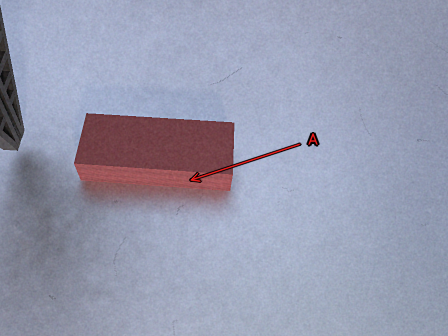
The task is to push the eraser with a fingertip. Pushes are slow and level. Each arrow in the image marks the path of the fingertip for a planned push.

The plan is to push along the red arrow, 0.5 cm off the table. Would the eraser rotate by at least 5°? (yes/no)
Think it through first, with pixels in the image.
The push goes from [299, 144] to [191, 179].
In the image, it goes mostly left.
The center of mass is at [157, 151].
The push's line passes below the center of mass.
Pushing left, below the center of mass, turns it clockwise.
Answer: yes
